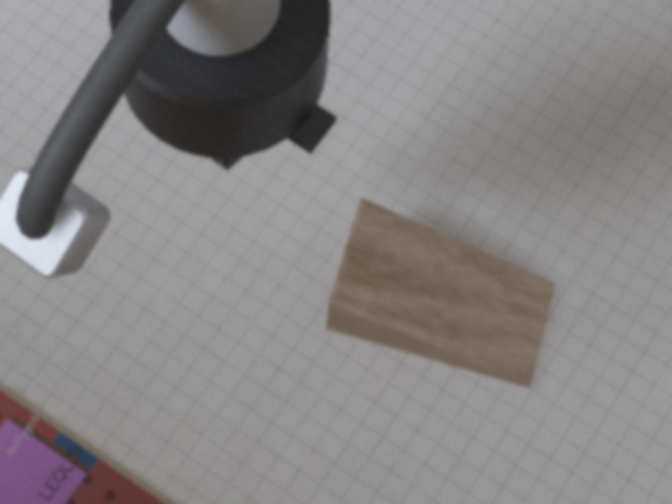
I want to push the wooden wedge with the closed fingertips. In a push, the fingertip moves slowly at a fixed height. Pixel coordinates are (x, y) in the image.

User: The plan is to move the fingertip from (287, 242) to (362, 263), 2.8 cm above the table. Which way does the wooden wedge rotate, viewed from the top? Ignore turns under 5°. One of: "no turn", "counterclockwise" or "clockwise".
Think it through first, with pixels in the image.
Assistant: In the image, it goes mostly right.
The center of mass is at (414, 289). Projected to the push's height, it's at (417, 279).
The push's line passes through the center of mass.
Pushing right, through the center of mass, slides it with almost no turn.
Answer: no turn
